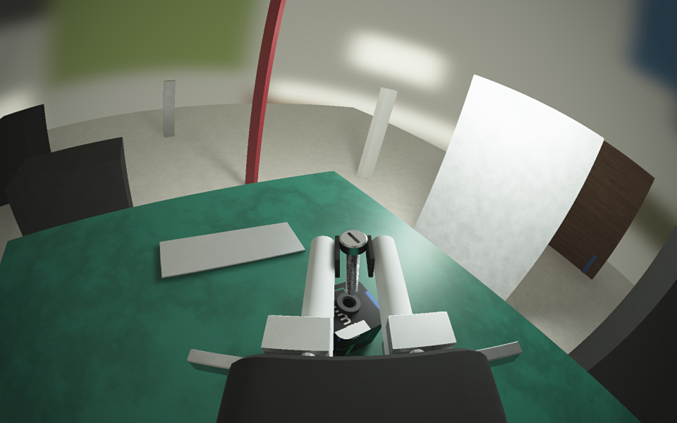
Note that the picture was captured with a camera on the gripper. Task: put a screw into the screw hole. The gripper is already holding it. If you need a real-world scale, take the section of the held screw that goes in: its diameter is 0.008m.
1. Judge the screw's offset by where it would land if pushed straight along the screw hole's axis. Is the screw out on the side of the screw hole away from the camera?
No
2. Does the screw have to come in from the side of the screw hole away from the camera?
No
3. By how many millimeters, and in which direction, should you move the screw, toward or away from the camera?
5 mm away from the camera
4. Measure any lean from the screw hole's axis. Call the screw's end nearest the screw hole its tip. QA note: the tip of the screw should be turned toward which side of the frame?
Left
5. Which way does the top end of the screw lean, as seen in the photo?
Left
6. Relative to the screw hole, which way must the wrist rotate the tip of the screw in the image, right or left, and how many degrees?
Left, 12.4 degrees
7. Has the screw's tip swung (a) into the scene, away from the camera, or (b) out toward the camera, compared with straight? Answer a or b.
a
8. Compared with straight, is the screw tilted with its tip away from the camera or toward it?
It's tilted with its tip away from the camera.
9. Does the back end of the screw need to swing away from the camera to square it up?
Yes
